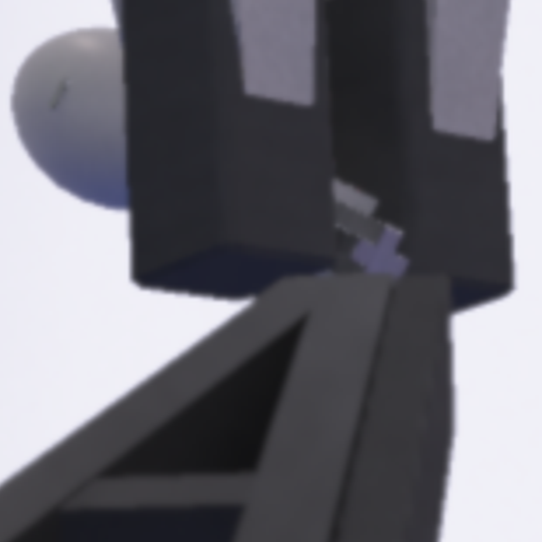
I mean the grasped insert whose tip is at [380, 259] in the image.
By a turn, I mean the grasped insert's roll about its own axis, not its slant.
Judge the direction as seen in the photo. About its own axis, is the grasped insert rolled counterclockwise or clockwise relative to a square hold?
Clockwise
